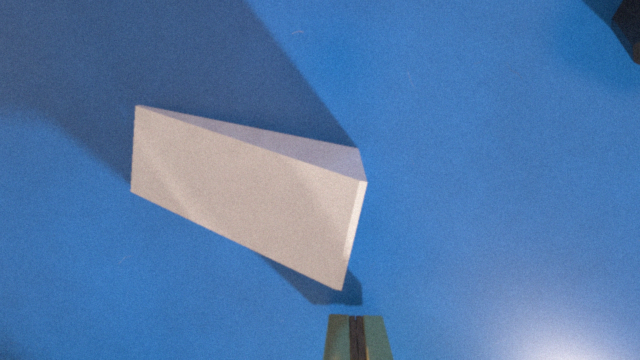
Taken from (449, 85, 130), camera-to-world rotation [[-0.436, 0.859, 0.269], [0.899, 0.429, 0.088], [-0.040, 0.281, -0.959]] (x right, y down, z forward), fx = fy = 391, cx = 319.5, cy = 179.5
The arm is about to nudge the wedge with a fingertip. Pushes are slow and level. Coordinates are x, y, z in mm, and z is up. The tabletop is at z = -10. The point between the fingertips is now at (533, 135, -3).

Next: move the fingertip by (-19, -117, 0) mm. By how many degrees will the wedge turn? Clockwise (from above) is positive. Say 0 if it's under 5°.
13
